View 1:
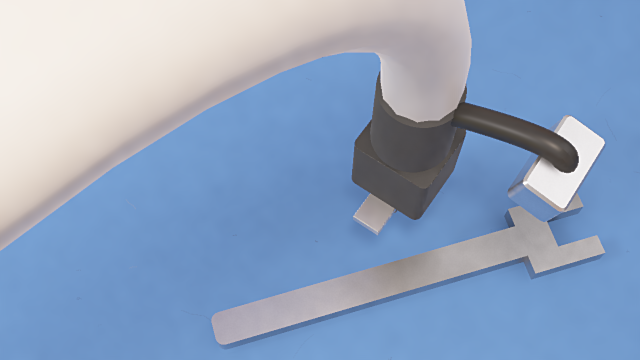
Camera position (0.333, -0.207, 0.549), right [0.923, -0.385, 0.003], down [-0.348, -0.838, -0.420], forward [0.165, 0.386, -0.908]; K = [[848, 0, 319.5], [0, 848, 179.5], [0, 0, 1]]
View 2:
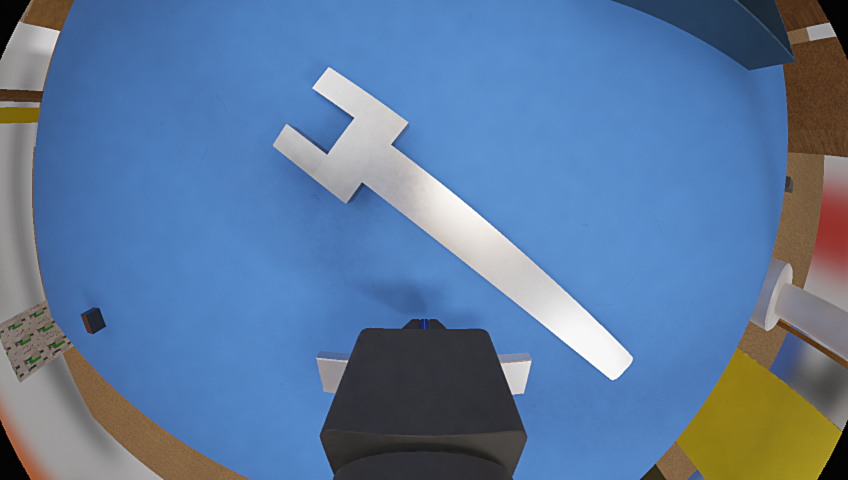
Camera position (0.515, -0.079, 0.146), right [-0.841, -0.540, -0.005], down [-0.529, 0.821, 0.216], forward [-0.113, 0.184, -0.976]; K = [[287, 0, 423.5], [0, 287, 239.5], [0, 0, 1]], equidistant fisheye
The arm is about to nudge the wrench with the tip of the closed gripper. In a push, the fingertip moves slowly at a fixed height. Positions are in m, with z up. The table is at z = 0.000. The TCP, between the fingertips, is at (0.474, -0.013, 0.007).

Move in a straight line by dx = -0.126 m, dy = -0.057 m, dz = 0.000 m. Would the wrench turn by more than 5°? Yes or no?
Yes

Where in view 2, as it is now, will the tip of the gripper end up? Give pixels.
(622, 335)

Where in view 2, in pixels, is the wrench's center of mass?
(486, 249)

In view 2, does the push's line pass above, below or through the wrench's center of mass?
Below it
